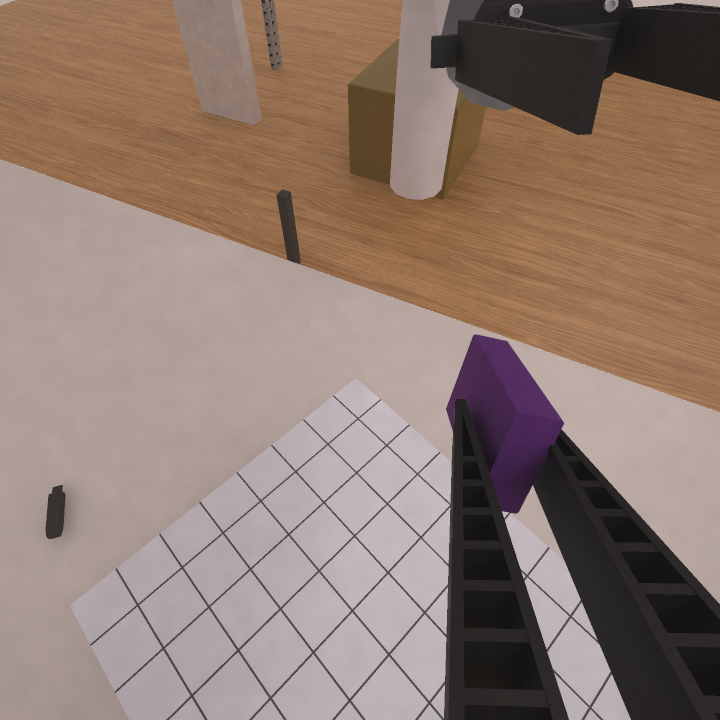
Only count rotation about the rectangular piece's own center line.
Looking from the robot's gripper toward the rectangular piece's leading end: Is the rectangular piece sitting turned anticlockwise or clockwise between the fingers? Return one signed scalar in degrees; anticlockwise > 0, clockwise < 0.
-15
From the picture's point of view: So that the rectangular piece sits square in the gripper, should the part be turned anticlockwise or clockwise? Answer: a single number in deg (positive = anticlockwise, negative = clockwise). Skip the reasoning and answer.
15
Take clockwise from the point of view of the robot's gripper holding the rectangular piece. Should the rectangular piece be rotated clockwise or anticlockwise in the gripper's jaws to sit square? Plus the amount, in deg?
anticlockwise, 15 degrees
